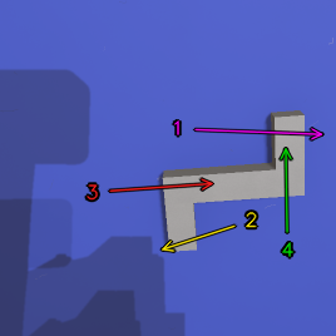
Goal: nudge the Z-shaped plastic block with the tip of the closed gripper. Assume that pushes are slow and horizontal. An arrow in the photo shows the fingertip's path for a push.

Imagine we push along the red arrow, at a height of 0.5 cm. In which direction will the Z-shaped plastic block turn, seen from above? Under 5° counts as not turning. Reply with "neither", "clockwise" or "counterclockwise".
neither
